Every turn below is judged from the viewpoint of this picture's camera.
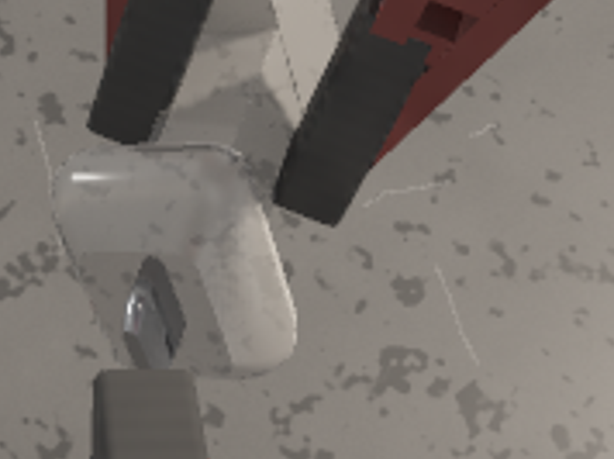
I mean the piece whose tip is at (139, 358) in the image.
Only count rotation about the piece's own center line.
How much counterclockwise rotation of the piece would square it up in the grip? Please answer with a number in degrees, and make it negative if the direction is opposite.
-32
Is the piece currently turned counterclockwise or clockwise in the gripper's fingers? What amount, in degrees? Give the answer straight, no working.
32 deg counterclockwise
